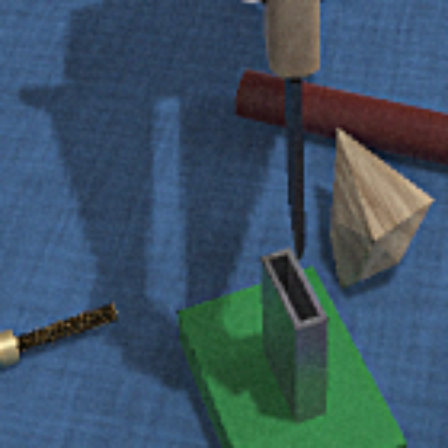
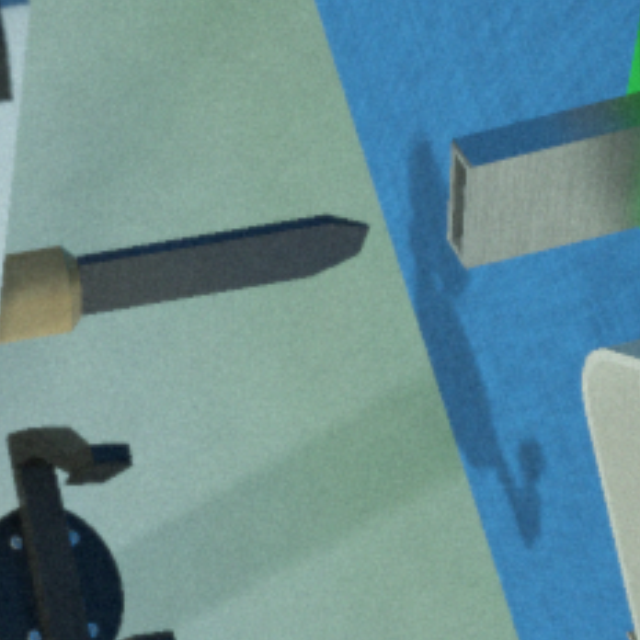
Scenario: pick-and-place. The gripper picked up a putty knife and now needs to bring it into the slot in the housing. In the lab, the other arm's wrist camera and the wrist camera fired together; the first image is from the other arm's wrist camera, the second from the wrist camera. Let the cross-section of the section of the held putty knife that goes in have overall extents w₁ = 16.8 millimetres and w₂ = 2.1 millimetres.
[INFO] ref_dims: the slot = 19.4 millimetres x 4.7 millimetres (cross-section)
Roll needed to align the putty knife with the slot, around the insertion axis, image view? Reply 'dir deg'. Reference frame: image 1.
ccw 16.0
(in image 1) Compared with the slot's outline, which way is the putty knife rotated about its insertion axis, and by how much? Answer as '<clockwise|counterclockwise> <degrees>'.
clockwise 16.0
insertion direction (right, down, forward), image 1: [0.01, 0.76, 0.65]
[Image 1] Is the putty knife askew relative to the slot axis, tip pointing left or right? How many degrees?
right, 0.8 deg
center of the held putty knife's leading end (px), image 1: [297, 248]
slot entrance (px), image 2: [457, 205]
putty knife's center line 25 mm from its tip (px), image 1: [294, 160]
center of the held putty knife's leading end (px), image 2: [363, 239]
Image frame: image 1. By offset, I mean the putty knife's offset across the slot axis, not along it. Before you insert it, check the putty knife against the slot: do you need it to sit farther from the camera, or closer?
Farther
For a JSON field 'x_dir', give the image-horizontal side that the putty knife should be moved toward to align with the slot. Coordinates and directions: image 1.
left
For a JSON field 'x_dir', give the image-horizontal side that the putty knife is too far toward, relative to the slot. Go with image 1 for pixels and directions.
right
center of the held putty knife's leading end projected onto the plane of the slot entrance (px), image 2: [457, 215]
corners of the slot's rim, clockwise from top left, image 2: [454, 153], [465, 170], [461, 255], [450, 238]
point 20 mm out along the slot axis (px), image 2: [341, 234]
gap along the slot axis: 16.3 mm
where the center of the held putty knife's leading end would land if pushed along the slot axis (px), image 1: [297, 293]
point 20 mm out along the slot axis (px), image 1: [292, 230]
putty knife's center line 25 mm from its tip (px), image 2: [223, 262]
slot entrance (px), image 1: [293, 286]
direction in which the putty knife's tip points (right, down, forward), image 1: [0.02, 0.85, 0.52]
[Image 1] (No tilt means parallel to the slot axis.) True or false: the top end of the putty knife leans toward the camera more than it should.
False
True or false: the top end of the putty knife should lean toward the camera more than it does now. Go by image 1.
True
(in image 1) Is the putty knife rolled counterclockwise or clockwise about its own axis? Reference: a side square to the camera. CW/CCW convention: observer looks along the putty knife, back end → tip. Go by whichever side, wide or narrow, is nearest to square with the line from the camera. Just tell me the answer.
counterclockwise
